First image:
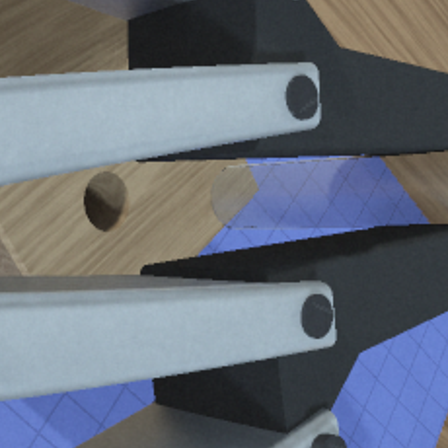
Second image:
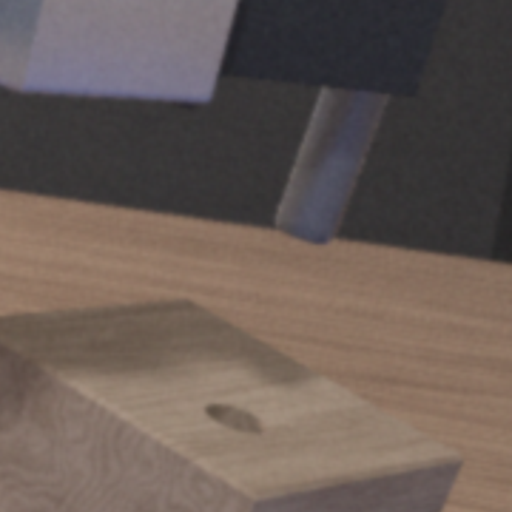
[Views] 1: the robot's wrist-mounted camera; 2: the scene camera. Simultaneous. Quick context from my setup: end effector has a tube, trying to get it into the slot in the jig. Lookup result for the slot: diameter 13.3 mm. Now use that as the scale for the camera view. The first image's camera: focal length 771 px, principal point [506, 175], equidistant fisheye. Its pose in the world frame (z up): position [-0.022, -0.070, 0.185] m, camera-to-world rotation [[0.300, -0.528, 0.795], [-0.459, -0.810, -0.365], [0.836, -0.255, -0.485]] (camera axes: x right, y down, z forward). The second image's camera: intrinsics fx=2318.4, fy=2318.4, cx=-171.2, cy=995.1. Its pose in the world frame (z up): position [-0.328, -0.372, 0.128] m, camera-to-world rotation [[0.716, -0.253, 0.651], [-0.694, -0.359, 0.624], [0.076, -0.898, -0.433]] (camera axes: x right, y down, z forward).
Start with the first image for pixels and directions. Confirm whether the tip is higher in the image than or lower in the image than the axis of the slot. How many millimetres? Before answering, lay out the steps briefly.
Tip at [230, 197], slot at [107, 201]
Gap along the axis ≈ 39.1 mm
Pushed straight in, it lands at [105, 203]
Its miss has a component of 1.4 px down in the image
Scale that way ≈ 4.55 px/mm
Offset = 1.4 / 4.55 = 0.3 mm
Answer: 0.3 mm lower
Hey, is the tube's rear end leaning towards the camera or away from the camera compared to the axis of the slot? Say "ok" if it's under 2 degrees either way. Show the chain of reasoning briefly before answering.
If it were straight, the tube would be seen about 47° from end-on
It's seen about 47° from end-on
Its rear end leans 47 - 47 = 0°
Answer: ok
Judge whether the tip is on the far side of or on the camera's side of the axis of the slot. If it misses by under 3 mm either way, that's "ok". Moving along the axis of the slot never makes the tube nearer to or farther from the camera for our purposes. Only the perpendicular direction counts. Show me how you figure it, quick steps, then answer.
The first image: tip at [230, 197], slot at [107, 201]
The second image: tip at [303, 233], slot at [236, 418]
Let g be the gap along the axis, d the offset away from the first image's camera, and s the offset downward in the first image
s ≈ 0.3 mm
In the first image it looks 23.6 mm out along the axis: 0.61 g + 0.79 d = 23.6
In the second image it looks 36.9 mm out along the axis: 0.95 g + 0.14 d - 0.29 s = 36.9
Solving: g = 39.0 mm, d = -0.2 mm
Answer: ok
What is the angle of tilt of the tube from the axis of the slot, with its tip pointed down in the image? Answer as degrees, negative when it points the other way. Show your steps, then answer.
Tip at [230, 197]
30 mm back along its center line: [361, 191]
If it were straight, that would be at [361, 191]
The difference has a component of 0.1 px up in the image
At about 5.99 px/mm, that's 0.1 / 5.99 = 0.0 mm
Its rear end leans asin(0.0 / 30) = 0° that way
Answer: 0
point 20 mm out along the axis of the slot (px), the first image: [165, 199]
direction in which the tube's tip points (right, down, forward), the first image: [-0.92, 0.05, 0.38]
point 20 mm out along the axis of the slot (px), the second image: [270, 326]
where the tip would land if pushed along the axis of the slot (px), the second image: [234, 419]
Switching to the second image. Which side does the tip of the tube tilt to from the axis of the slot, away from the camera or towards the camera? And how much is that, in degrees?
0 degrees
